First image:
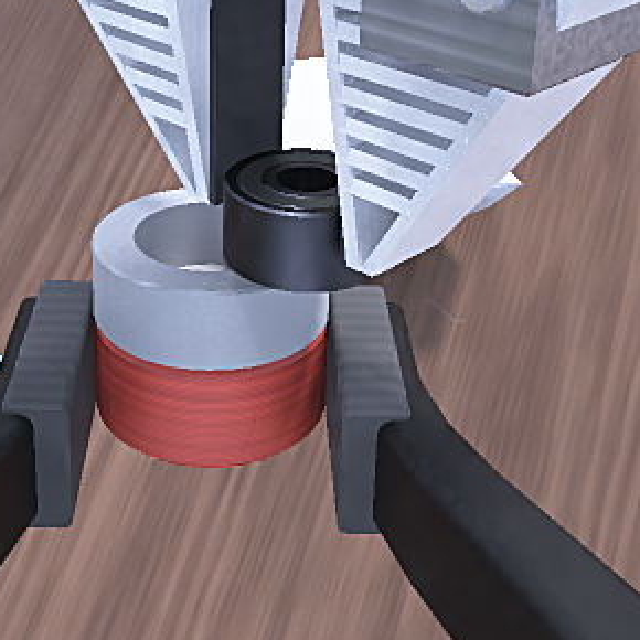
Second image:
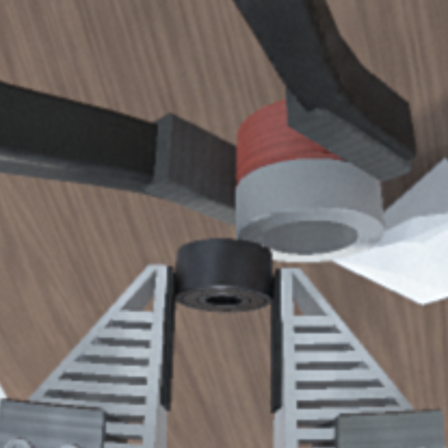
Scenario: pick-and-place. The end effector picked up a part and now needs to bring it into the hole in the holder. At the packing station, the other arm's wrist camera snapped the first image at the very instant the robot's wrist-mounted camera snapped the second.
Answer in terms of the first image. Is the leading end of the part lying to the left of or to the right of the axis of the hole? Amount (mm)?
11 mm right
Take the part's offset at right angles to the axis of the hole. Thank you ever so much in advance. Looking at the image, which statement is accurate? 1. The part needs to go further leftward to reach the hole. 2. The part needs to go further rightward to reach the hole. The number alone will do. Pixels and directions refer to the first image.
1
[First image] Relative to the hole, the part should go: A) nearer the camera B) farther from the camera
B
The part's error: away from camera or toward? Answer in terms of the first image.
Toward the camera.
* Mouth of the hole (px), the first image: (211, 234)
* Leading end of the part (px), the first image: (304, 252)
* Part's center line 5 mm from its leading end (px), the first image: (306, 211)
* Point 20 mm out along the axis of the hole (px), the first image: (212, 78)
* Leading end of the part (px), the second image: (224, 255)
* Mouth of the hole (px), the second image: (310, 238)
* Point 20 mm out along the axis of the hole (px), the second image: (312, 340)
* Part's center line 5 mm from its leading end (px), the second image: (224, 280)
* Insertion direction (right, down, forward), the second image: [0.02, -0.87, 0.50]
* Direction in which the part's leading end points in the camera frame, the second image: [0.02, -0.87, 0.50]
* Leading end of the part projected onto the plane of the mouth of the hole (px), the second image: (225, 234)
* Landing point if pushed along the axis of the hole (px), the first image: (303, 286)
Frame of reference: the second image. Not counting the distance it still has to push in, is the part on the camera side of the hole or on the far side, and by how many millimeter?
On the camera side, 3 mm.
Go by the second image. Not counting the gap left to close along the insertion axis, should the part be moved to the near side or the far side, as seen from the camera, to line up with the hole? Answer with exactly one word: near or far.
far
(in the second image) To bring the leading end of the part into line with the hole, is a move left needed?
No
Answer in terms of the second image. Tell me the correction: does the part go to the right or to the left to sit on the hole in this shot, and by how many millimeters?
To the right, 16 millimeters
